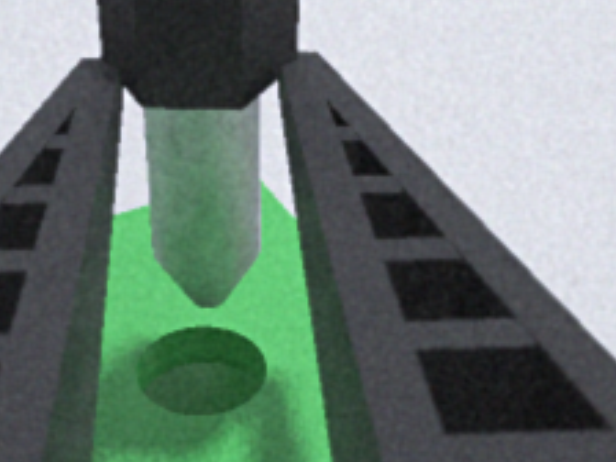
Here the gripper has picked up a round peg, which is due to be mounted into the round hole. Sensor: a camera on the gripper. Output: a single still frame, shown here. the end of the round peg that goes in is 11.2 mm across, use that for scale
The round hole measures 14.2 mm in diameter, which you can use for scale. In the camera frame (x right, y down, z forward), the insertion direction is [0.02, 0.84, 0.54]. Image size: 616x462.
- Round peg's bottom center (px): (208, 296)
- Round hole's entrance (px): (201, 369)
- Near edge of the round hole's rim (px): (203, 415)
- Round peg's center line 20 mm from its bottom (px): (202, 138)
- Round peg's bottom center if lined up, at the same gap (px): (198, 295)
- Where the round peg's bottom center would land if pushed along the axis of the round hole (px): (211, 370)
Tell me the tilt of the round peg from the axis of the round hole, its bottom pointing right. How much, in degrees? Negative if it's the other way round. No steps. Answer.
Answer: 0
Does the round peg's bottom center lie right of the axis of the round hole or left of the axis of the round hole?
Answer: Right
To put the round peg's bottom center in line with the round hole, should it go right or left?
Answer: Left
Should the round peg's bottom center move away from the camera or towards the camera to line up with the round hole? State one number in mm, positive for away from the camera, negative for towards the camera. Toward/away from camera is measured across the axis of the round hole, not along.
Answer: 0.3
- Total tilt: 0°
